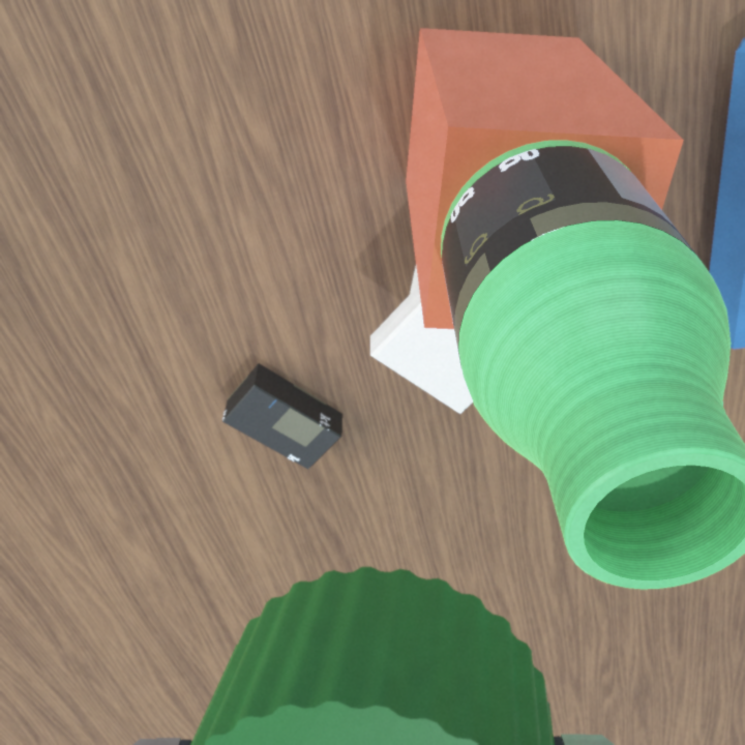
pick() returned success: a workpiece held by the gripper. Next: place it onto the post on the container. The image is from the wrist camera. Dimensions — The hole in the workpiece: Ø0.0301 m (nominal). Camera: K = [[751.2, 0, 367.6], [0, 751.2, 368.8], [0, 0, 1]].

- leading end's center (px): [385, 705]
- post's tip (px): [668, 526]
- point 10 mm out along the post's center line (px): [693, 584]
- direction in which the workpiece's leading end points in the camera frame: [0.14, -0.32, 0.94]

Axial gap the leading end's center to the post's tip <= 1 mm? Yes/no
no
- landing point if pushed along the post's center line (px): [380, 518]

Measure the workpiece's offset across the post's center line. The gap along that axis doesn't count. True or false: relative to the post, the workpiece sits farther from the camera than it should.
False

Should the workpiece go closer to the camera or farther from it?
Farther

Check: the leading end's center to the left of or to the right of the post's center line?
left

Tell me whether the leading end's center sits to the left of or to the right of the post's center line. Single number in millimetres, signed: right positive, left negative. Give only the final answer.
-38.7

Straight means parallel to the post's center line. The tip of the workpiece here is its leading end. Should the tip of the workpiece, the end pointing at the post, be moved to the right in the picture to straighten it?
No

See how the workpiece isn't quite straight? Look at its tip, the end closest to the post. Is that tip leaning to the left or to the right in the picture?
Right

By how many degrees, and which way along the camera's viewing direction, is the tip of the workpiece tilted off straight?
19° away from the camera

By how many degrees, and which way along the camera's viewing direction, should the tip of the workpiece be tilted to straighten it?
19° toward the camera
